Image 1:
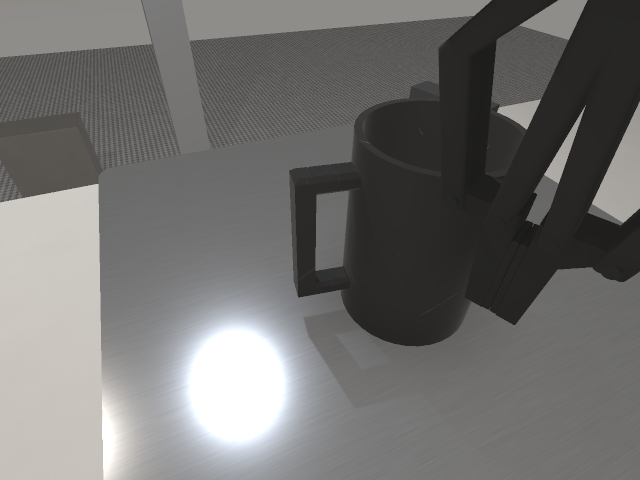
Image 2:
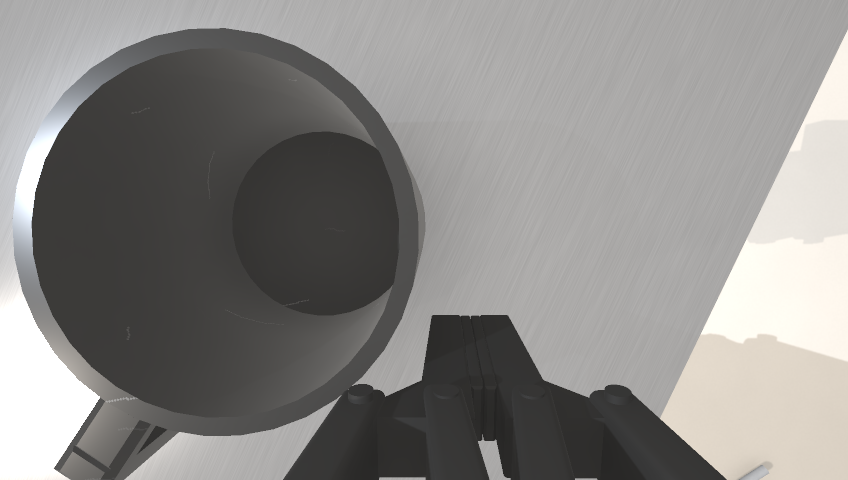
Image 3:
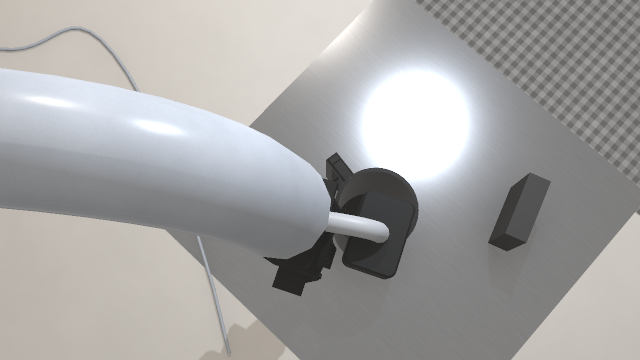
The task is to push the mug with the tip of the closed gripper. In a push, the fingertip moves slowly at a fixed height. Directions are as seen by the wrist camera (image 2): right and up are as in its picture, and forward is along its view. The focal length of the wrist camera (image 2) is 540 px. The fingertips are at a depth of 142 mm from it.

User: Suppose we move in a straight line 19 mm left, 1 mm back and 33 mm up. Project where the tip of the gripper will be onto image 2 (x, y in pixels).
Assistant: (396, 212)

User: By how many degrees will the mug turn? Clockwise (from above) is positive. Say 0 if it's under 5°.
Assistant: -23

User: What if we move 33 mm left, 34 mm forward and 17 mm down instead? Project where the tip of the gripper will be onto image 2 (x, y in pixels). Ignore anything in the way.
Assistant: (361, 370)

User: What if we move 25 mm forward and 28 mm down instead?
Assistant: (463, 413)
